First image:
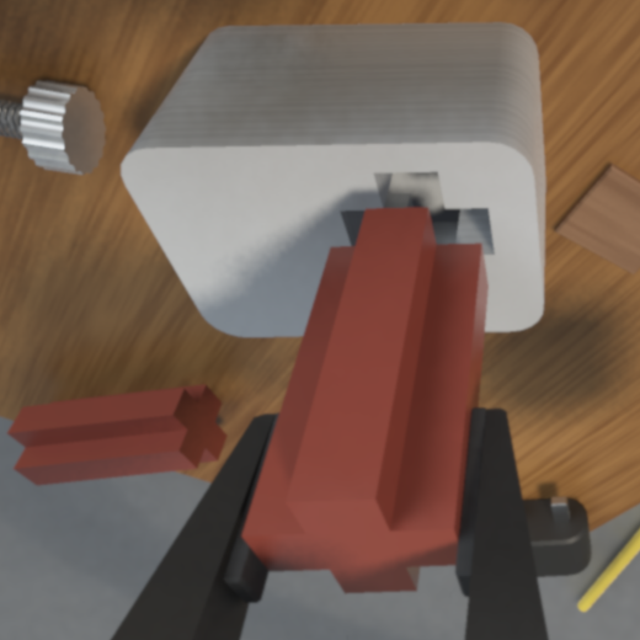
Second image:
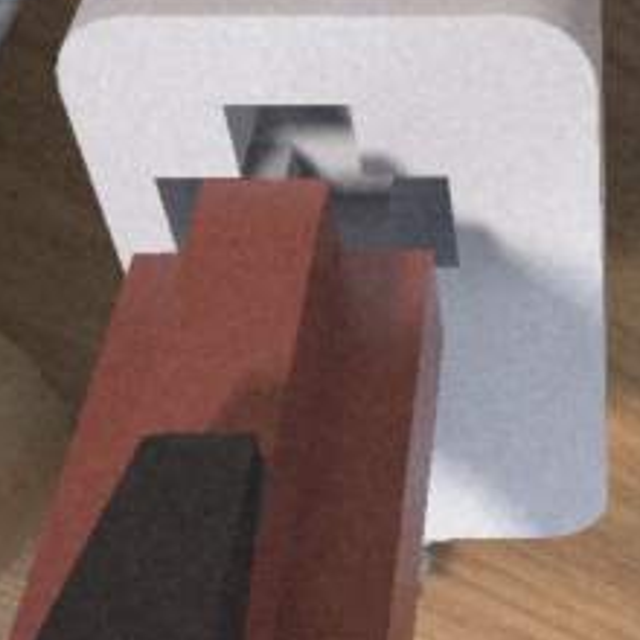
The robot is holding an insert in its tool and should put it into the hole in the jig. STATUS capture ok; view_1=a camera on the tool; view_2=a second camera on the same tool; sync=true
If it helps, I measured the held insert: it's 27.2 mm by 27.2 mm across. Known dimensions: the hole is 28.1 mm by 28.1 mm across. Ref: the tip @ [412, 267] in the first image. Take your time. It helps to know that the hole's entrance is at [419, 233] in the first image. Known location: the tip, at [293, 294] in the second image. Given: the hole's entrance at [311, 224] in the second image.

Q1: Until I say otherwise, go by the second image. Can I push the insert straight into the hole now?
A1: Yes. It's lined up and straight, so slide it straight in.
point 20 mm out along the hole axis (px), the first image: [405, 305]
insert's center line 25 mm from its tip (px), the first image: [392, 370]
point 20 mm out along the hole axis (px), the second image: [282, 367]
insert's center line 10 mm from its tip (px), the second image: [278, 369]
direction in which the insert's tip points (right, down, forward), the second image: [-0.03, -0.75, 0.66]
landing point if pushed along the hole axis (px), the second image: [308, 224]
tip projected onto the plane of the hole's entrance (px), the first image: [419, 231]

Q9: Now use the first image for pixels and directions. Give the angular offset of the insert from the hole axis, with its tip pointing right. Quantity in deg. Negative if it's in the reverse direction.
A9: 0
